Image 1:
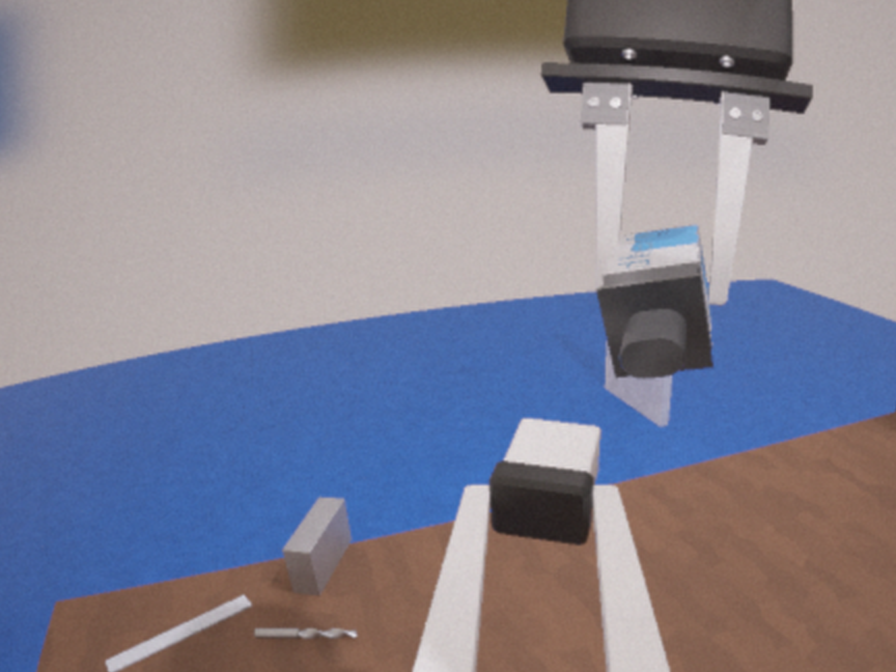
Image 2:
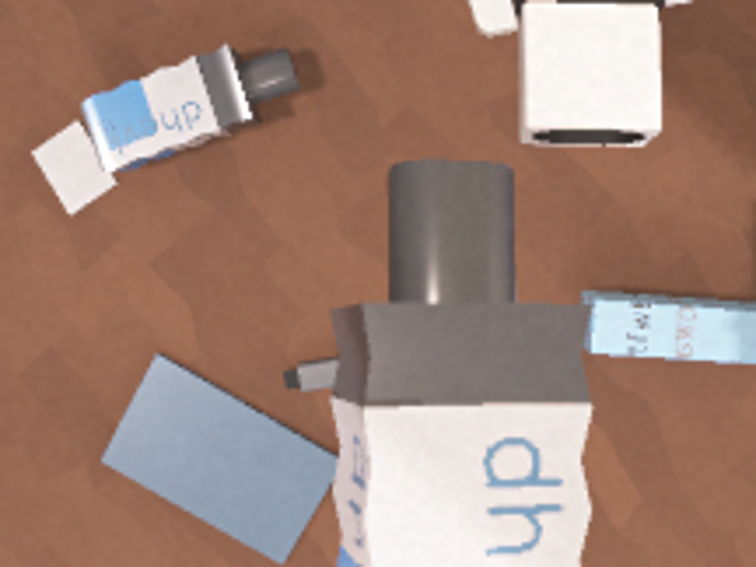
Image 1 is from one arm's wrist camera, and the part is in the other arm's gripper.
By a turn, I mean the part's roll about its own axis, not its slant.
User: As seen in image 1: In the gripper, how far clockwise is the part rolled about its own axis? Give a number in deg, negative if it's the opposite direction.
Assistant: -14.2

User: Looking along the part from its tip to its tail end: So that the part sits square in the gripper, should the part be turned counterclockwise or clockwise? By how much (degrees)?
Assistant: clockwise, 14.2 deg

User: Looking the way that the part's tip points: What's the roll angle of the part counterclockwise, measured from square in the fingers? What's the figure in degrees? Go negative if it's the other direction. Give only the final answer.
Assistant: -14.2

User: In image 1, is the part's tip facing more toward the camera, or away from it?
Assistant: toward

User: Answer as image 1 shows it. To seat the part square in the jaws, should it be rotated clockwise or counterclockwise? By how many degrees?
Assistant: clockwise, 14.2 deg
